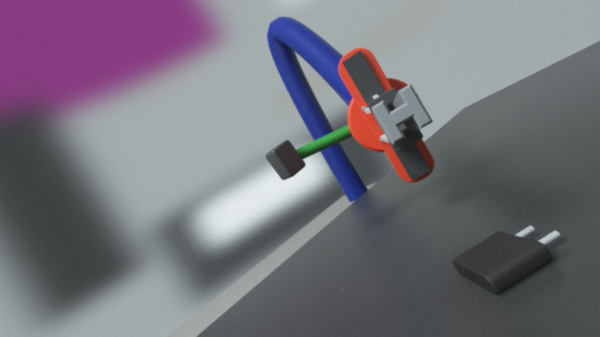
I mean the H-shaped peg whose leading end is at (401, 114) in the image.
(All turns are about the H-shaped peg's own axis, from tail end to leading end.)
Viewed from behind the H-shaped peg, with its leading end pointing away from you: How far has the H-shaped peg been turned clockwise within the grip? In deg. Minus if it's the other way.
0
